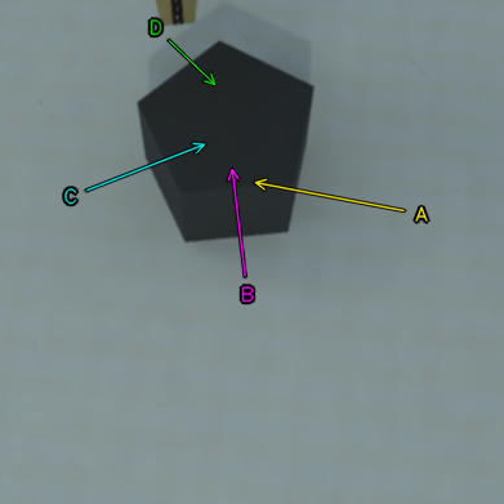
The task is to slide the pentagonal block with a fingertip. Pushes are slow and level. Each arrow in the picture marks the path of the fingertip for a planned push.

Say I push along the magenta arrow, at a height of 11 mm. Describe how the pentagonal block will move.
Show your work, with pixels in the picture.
The push goes from [245, 276] to [232, 169].
In the picture, it goes mostly up.
The center of mass is at [229, 147]. Projected to the push's height, it's at [229, 161].
The push's line passes through the center of mass.
Pushing up, through the center of mass, slides it with almost no turn.
Answer: It slides along with almost no turn.
